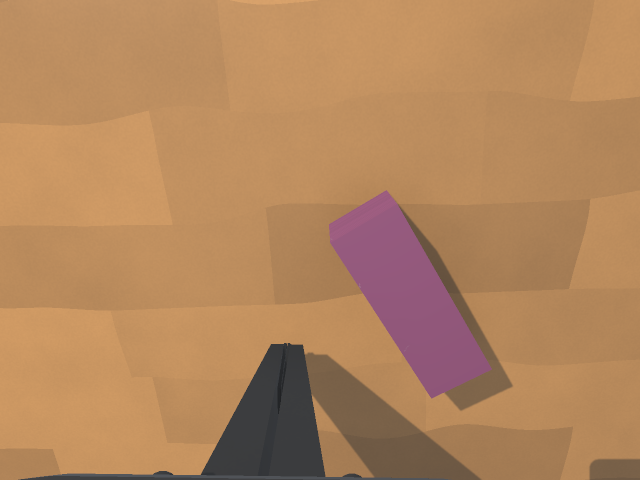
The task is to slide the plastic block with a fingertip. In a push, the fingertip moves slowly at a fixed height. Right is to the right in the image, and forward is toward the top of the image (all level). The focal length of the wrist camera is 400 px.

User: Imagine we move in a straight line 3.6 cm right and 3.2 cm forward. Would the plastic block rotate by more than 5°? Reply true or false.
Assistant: true
